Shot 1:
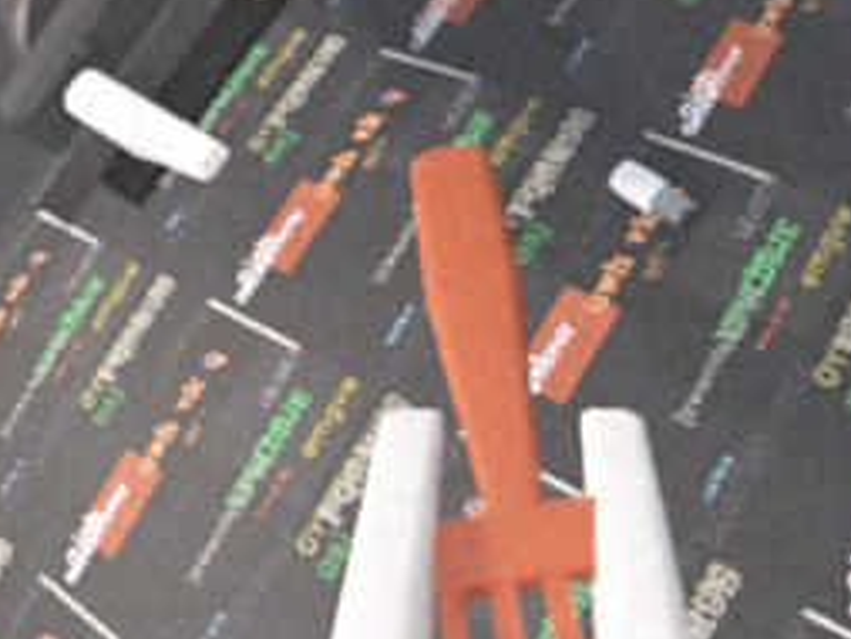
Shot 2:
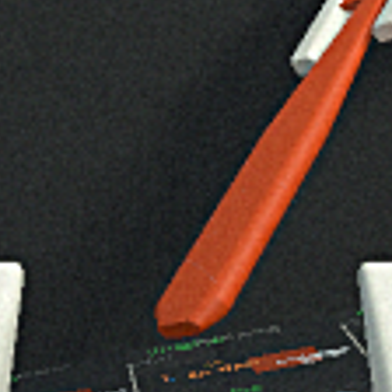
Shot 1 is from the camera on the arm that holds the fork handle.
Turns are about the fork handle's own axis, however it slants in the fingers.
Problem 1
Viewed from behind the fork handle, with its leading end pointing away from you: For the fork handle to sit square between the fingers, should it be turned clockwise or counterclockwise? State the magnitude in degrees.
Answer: clockwise, 7 degrees
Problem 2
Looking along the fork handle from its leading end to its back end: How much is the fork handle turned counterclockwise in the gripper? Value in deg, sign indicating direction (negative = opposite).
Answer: -7
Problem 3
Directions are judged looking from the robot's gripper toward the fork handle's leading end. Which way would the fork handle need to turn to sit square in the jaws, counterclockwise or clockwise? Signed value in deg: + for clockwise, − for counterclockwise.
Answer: 7
